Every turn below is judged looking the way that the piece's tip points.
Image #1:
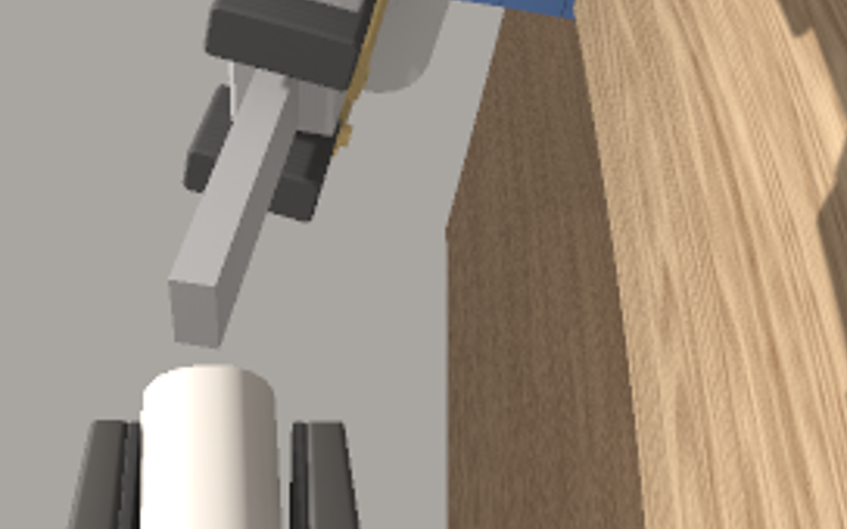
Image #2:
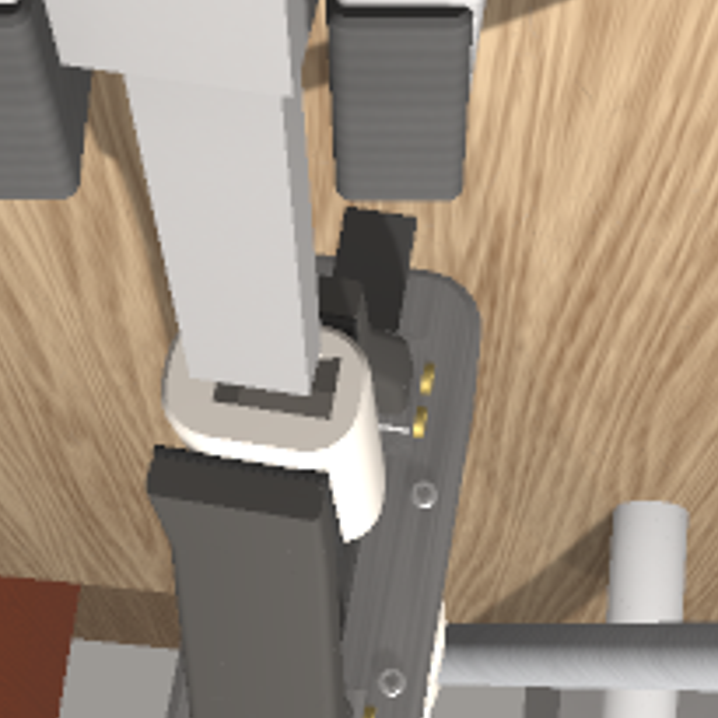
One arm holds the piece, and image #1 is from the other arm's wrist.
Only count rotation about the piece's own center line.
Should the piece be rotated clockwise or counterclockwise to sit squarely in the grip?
Counterclockwise
